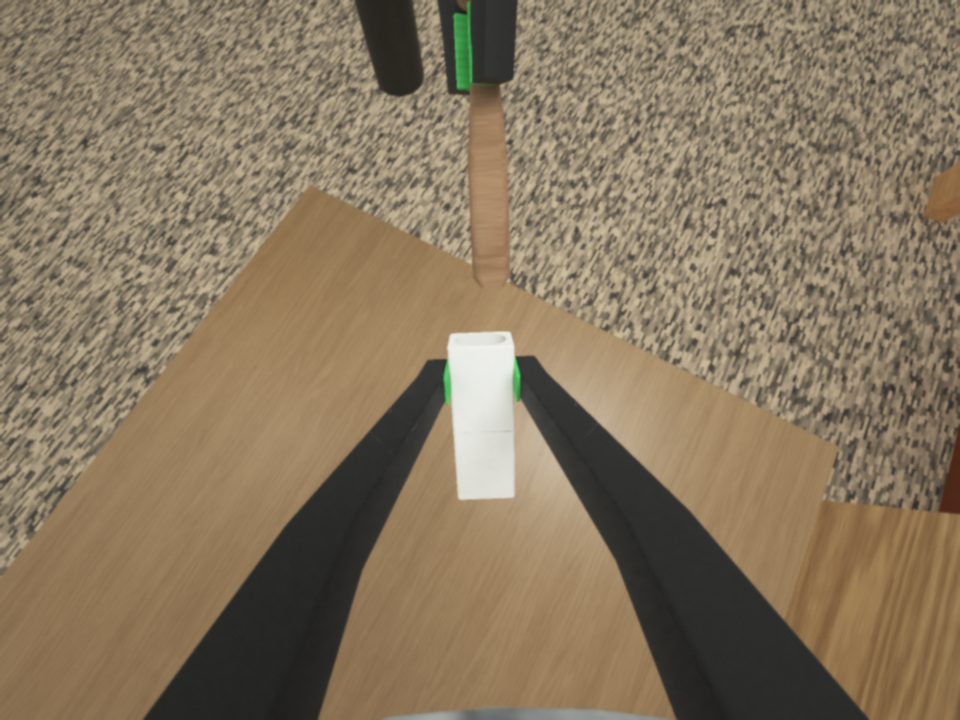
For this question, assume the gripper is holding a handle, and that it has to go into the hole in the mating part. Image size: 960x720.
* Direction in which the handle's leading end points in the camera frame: [0.04, 0.97, 0.24]
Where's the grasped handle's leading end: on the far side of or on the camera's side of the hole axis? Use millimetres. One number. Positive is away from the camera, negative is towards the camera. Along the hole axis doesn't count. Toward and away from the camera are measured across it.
0
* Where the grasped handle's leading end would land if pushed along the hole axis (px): [493, 339]
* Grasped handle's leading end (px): [491, 287]
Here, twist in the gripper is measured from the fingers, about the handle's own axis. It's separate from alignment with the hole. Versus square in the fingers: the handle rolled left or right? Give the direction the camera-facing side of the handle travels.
Left
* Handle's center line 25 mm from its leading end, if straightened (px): [489, 214]
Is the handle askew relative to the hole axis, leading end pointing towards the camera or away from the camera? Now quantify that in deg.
8° towards
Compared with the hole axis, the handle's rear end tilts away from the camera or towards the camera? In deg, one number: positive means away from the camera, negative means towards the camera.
8
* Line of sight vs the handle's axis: 87°
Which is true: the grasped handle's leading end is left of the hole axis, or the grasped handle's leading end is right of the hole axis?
Right
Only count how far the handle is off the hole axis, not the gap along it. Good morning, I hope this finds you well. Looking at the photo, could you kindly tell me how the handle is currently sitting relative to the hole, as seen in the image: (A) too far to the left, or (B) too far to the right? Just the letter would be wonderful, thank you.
B
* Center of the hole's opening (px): [480, 339]
